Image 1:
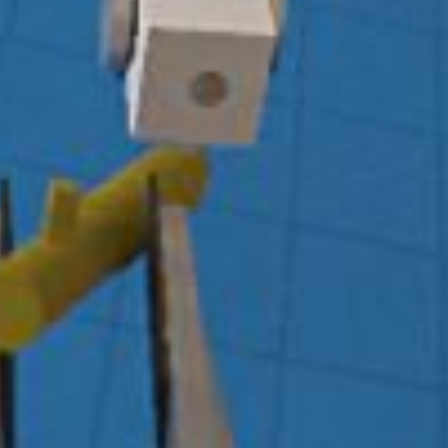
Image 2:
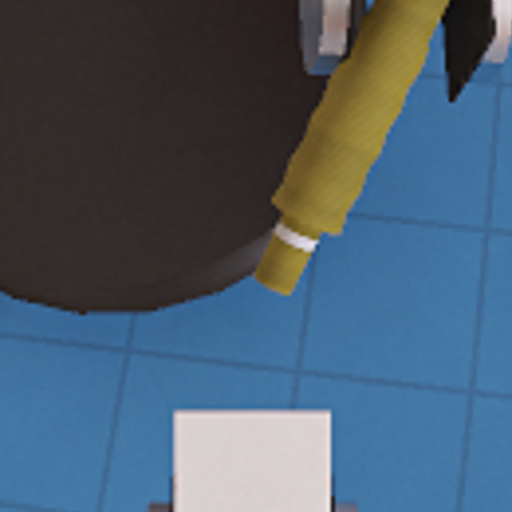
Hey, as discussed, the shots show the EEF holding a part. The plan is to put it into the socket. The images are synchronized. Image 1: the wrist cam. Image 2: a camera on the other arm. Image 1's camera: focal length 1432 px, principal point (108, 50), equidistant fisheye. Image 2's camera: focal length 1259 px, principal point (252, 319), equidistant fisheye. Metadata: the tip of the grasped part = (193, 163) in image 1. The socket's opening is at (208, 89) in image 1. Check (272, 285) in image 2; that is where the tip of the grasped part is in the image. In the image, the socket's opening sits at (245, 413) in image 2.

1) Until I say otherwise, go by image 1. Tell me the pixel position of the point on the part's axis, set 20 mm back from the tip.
(121, 220)

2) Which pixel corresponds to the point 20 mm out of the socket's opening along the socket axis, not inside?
(227, 214)

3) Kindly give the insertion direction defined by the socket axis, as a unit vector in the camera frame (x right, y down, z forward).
[-0.03, -0.56, 0.83]

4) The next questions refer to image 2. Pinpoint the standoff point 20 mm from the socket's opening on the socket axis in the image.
(245, 196)

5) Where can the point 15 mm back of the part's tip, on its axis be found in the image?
(343, 139)

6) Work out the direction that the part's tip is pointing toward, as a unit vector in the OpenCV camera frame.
[-0.42, 0.87, 0.26]

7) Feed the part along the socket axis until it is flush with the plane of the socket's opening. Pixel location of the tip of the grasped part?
(272, 413)

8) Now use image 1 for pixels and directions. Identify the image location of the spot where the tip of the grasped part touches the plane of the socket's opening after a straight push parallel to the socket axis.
(184, 93)

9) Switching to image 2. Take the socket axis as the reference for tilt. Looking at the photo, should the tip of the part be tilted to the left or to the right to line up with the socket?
To the right.

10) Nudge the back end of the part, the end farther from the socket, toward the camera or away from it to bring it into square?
Away from it

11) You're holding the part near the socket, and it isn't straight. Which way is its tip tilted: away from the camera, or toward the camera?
away

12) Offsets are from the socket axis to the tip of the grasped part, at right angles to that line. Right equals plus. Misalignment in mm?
2.5 mm

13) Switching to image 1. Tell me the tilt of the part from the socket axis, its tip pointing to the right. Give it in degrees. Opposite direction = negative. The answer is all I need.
19

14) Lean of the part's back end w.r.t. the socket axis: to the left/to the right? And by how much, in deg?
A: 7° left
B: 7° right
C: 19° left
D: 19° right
C
